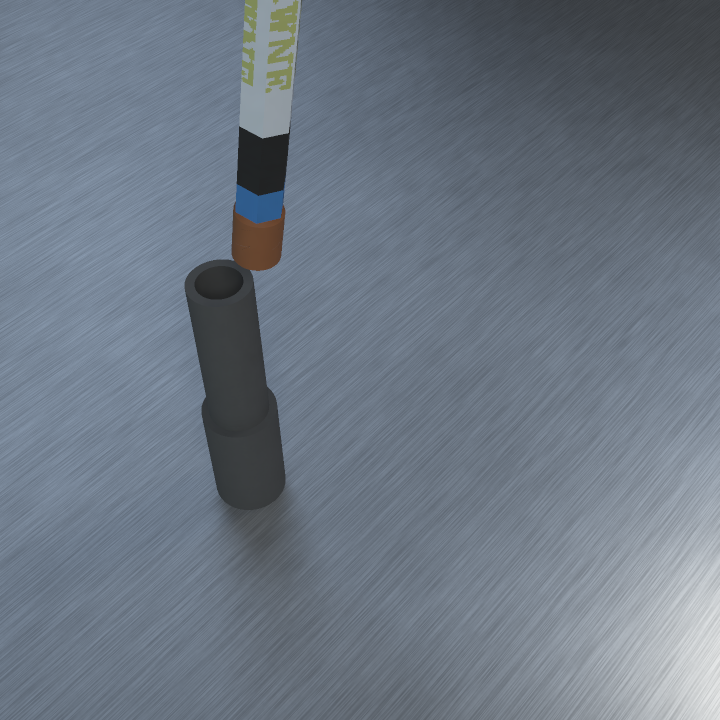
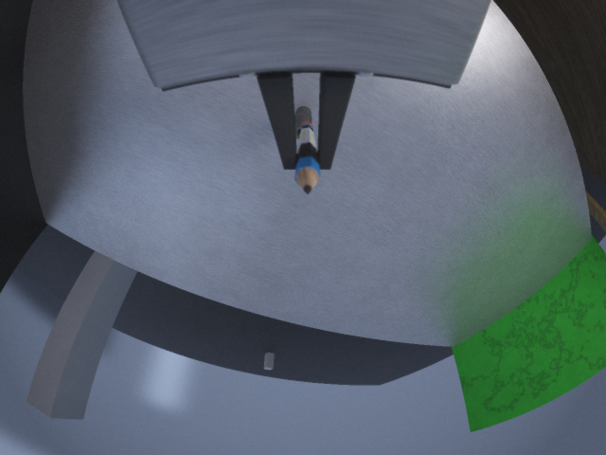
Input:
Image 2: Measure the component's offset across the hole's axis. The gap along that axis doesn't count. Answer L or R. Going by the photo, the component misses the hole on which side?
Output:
R

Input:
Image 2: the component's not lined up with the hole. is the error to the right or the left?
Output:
to the right

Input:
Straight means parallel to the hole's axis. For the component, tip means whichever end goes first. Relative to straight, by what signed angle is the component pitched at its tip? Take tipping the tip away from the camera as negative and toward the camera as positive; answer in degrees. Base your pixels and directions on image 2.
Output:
-8°

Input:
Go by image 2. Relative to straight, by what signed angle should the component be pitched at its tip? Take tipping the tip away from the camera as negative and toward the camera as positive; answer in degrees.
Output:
+8°

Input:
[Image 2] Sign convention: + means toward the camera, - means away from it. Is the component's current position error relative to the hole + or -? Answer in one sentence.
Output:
The error is +.
